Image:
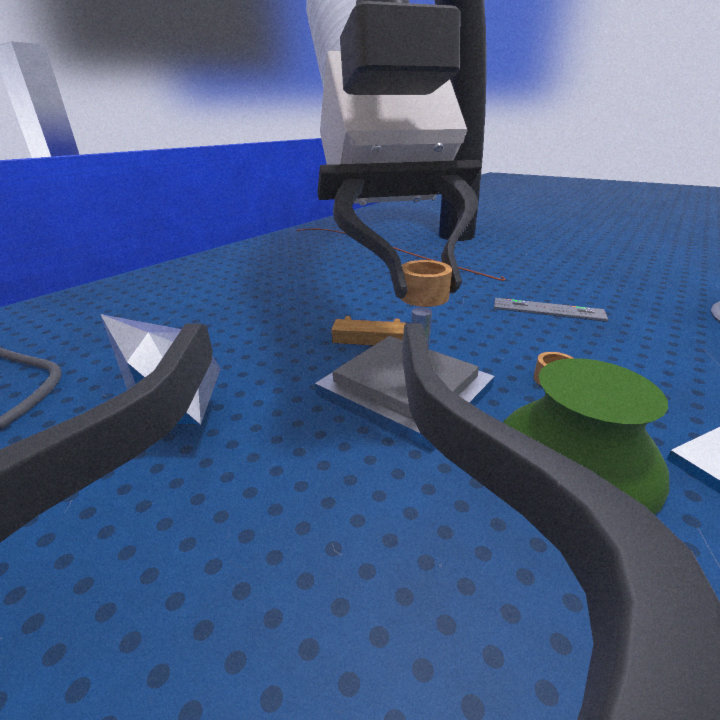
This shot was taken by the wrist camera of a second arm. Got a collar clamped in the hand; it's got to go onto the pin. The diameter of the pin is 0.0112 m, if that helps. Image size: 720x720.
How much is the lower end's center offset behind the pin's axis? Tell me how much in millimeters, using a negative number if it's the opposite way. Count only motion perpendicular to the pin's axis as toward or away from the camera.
-6

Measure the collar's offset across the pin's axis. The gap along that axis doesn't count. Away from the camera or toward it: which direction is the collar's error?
Toward the camera.

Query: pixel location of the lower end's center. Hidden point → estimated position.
(423,297)

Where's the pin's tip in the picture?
(422,311)

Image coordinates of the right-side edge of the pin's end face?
(432,311)

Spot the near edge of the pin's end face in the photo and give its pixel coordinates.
(421,315)

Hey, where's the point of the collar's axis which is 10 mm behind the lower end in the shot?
(425,279)

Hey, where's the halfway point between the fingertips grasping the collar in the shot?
(429,292)

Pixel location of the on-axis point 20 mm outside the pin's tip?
(424,276)

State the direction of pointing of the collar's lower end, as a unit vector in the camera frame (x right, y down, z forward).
[0.01, 0.86, 0.52]

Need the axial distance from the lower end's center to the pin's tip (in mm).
11

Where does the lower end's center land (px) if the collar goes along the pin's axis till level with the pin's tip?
(422,315)
